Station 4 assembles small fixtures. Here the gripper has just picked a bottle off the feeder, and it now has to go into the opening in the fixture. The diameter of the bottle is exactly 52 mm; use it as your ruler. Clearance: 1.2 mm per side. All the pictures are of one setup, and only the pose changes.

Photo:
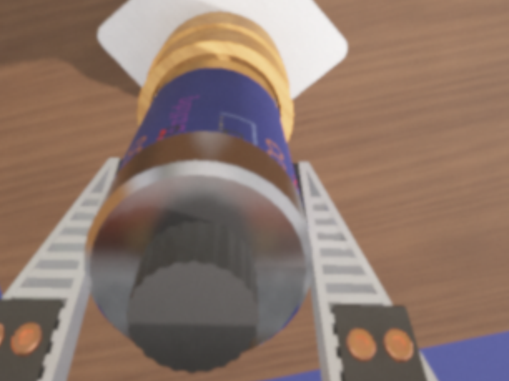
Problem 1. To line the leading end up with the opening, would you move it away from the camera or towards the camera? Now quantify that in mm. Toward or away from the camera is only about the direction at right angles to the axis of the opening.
0.0 mm
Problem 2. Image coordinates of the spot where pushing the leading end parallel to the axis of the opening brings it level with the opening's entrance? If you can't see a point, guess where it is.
(215, 116)

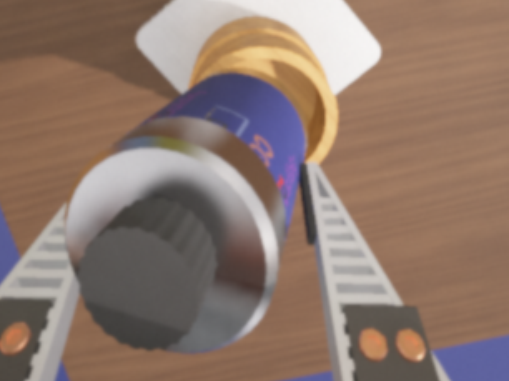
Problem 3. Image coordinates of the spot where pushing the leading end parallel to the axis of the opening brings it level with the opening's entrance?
(242, 121)

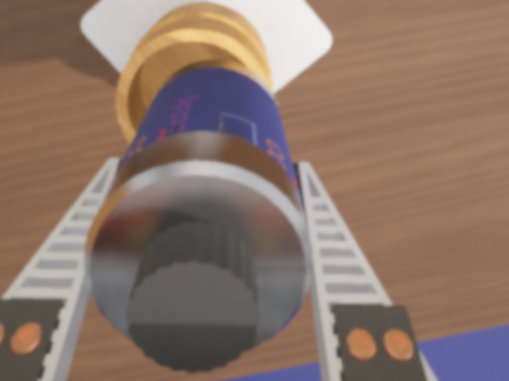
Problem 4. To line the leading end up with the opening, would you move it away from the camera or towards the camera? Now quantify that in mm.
Towards, 3.4 mm
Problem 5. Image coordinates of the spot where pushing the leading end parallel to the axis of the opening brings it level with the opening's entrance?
(215, 117)

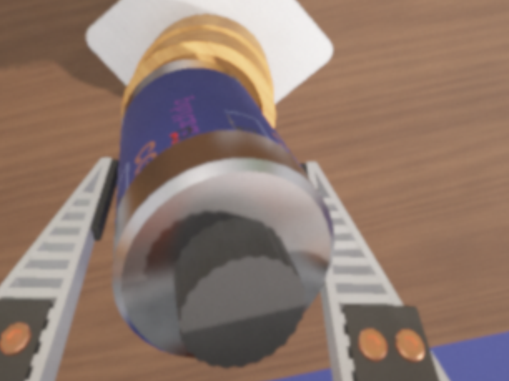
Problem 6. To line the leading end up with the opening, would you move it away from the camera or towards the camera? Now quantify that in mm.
Away, 0.3 mm
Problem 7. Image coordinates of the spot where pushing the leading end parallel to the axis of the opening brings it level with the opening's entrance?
(190, 113)

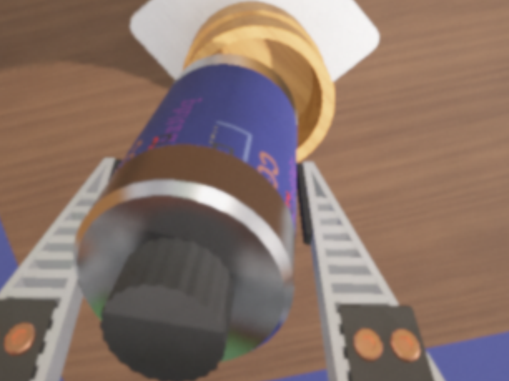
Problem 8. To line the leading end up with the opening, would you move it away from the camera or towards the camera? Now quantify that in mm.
Towards, 2.1 mm
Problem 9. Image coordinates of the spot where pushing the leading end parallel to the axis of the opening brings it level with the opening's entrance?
(231, 108)

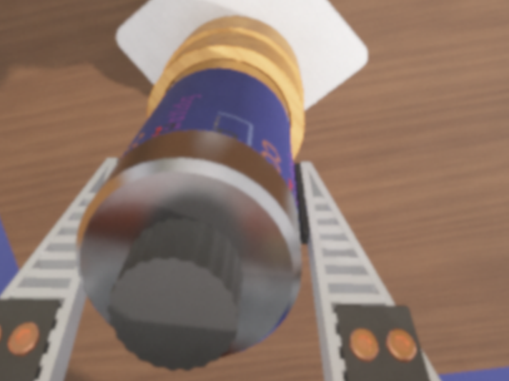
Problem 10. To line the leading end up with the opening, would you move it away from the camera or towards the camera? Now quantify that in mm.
Away, 0.9 mm
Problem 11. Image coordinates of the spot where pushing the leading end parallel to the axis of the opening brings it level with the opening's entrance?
(224, 120)

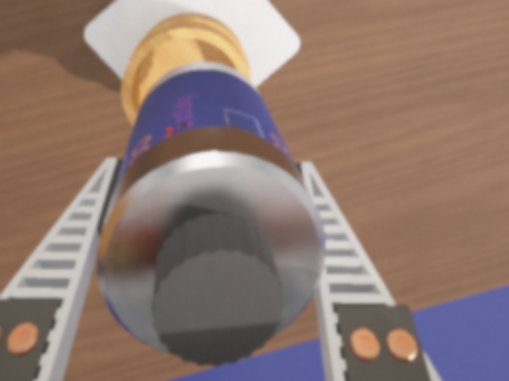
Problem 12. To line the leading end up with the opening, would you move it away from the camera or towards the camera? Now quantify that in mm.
Towards, 0.4 mm
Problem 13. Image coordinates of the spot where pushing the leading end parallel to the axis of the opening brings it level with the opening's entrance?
(203, 94)
